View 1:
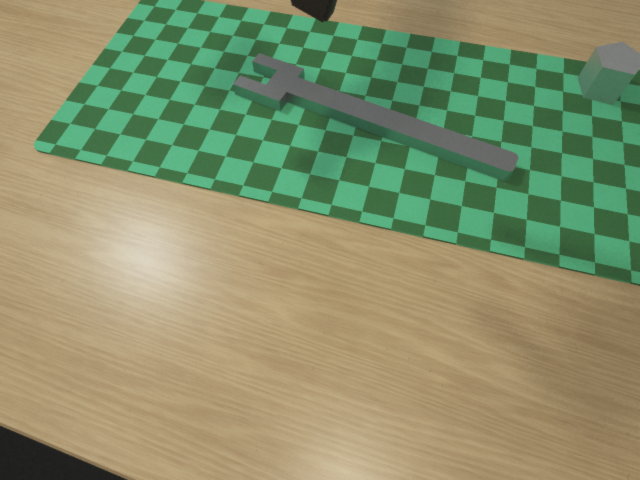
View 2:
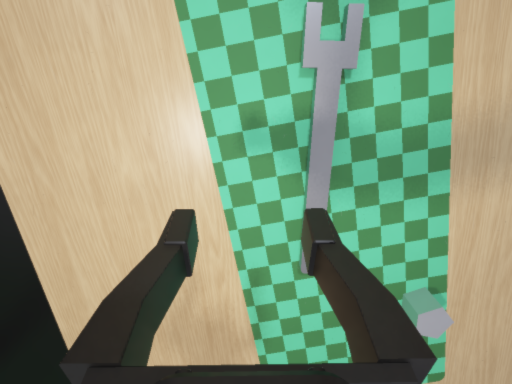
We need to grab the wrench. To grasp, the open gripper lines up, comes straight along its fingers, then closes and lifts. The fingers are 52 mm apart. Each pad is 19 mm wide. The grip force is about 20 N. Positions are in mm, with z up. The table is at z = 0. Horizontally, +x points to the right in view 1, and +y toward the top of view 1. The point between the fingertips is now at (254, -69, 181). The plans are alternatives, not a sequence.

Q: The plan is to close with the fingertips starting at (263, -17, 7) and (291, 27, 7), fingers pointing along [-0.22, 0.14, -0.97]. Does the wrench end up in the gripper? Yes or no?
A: Yes

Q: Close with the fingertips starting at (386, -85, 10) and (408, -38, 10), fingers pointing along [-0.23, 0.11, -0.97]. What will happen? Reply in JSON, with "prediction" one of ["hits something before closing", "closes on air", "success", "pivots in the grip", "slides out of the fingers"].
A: {"prediction": "pivots in the grip"}

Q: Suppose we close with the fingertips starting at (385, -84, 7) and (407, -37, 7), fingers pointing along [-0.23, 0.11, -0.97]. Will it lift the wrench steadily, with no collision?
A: No.

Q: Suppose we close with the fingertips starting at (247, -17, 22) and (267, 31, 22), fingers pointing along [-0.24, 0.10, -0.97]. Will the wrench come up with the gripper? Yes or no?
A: No

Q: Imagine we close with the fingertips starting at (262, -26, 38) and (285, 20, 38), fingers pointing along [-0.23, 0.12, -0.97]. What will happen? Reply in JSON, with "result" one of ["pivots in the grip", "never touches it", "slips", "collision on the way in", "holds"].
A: {"result": "never touches it"}

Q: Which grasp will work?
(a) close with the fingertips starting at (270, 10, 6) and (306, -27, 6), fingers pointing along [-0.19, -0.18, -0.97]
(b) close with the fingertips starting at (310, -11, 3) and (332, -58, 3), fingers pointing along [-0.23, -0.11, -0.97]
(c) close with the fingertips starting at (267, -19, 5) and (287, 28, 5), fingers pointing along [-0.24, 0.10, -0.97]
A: (c)

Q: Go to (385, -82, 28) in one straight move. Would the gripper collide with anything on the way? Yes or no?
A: No

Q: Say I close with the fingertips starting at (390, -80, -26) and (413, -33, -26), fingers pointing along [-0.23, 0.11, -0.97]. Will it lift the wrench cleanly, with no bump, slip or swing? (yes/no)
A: no
